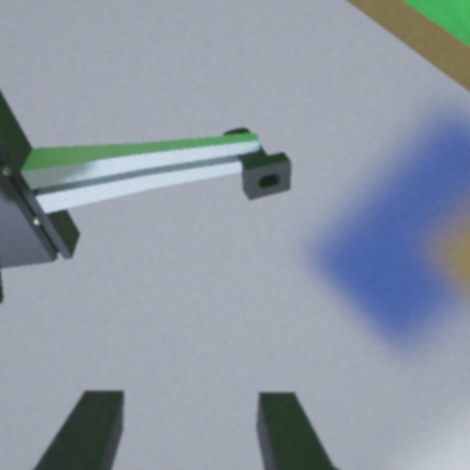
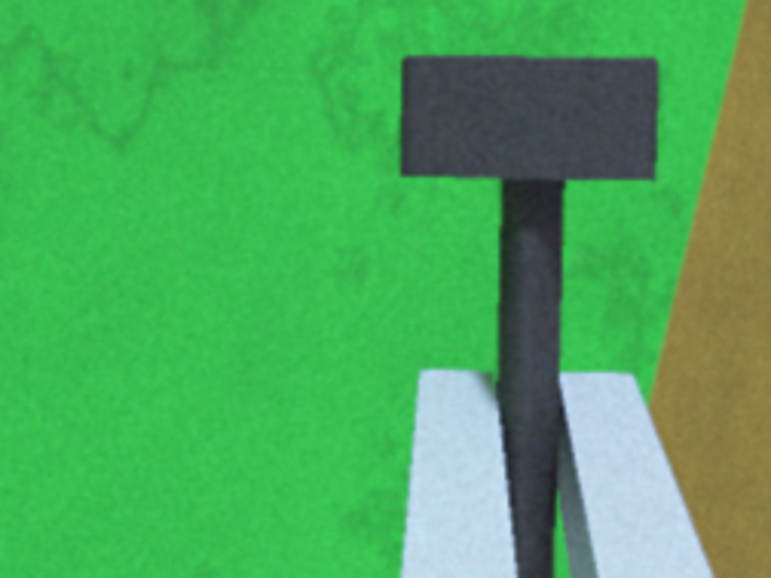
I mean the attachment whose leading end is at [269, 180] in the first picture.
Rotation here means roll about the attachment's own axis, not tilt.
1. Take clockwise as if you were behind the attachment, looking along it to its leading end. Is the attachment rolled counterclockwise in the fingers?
Yes
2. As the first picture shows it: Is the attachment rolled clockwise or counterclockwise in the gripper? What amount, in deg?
Clockwise, 7.2°
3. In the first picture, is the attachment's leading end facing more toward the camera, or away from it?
Toward
